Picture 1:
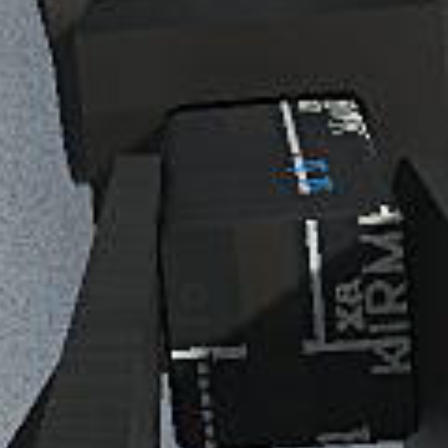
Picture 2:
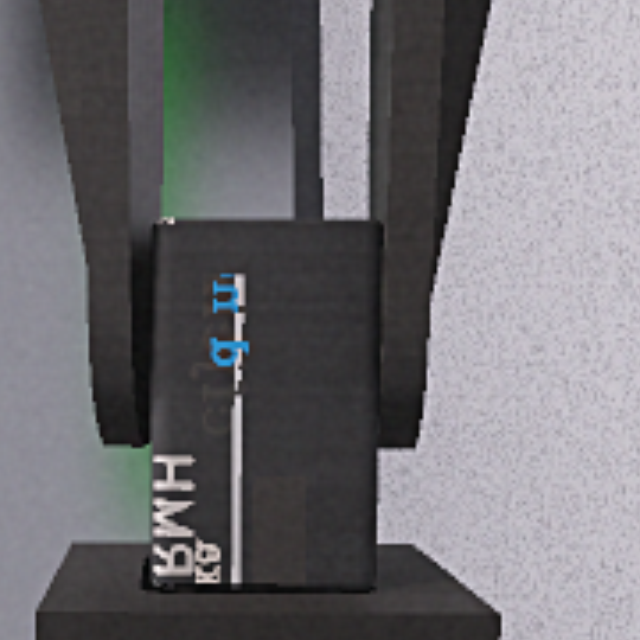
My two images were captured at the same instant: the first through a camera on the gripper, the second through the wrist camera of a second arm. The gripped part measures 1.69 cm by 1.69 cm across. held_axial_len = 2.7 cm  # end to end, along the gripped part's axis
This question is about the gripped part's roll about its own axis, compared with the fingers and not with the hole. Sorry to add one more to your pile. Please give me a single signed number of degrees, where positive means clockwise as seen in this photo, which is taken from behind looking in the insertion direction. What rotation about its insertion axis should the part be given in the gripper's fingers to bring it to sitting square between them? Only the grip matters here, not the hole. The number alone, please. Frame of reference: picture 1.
5
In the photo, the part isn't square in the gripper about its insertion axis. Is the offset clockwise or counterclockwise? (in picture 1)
Counterclockwise
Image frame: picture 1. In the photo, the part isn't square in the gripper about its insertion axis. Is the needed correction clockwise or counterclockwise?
Clockwise
